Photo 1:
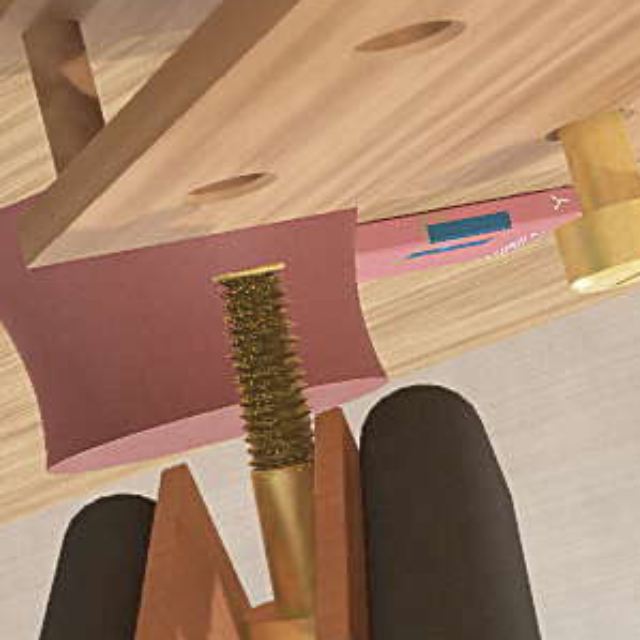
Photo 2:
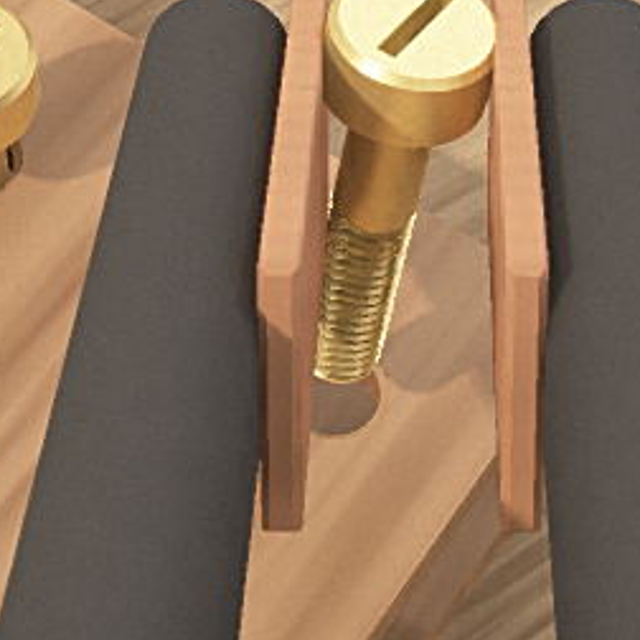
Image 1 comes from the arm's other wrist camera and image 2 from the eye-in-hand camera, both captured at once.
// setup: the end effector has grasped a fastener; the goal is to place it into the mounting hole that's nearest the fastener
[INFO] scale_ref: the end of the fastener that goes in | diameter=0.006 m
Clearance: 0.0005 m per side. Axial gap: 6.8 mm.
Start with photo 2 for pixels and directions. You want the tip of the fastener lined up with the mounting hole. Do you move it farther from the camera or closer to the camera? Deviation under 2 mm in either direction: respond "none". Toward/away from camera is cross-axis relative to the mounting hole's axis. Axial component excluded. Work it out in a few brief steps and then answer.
Photo 2: tip at [338, 352], mounting hole at [334, 388]
Photo 1: tip at [248, 268], mounting hole at [228, 189]
Let g be the gap along the axis, d the offset away from photo 2's camera, and s the offset to the right in photo 2
s ≈ 0.0 mm
In photo 2 it looks 2.5 mm out along the axis: 0.49 g + 0.87 d = 2.5
In photo 1 it looks 6.4 mm out along the axis: 0.98 g + 0.2 d + 0.02 s = 6.4
Solving: g = 6.7 mm, d = -0.9 mm
Final answer: none
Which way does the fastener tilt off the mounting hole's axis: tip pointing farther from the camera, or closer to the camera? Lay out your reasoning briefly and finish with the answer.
If it were straight, the fastener would be seen about 30° from end-on
It's seen about 41° from end-on
Its tail end leans 41 - 30 = 11° farther from the camera, so its tip points closer to the camera
Final answer: Closer
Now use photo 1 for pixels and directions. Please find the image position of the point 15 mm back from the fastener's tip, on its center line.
[283, 454]
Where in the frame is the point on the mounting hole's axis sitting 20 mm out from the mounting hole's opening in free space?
[293, 431]
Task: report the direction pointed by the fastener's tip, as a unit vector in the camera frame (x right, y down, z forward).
[-0.19, -0.98, -0.01]
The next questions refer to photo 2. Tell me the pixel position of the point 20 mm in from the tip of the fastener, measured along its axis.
[384, 158]
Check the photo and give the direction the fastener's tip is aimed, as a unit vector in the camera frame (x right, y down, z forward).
[-0.19, 0.80, 0.57]
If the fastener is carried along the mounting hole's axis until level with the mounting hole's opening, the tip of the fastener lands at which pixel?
[333, 400]
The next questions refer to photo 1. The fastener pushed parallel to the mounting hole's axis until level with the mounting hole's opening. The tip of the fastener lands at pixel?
[226, 187]
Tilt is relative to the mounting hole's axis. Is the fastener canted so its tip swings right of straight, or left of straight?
Right
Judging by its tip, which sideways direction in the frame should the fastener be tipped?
Left
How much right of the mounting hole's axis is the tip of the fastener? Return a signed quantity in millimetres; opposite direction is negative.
-0.1
